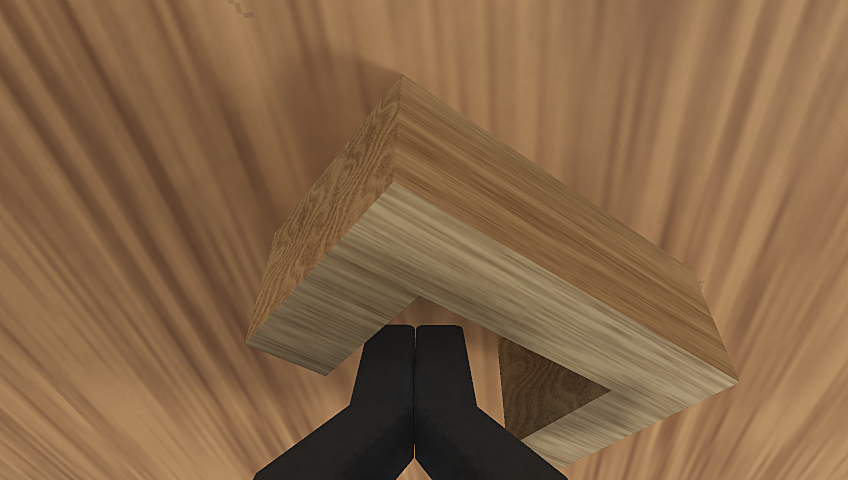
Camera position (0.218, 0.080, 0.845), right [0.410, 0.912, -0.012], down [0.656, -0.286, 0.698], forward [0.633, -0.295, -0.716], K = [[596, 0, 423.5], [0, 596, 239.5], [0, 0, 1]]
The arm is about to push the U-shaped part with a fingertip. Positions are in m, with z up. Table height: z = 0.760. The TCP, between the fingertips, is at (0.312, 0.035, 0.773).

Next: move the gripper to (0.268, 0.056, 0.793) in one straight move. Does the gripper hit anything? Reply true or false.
true

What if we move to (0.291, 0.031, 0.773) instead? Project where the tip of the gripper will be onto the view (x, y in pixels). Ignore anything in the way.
(349, 301)

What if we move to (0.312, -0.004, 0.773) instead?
(262, 396)

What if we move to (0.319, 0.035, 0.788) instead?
(427, 440)

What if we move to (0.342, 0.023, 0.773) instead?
(420, 433)

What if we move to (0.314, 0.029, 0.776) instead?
(395, 379)
